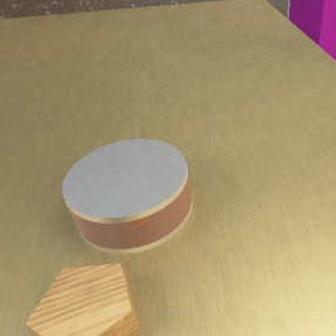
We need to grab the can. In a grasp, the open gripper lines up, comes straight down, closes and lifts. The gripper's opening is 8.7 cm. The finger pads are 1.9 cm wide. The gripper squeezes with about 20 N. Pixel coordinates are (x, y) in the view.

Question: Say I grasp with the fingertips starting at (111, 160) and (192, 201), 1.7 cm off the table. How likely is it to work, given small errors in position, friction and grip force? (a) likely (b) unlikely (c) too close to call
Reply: a
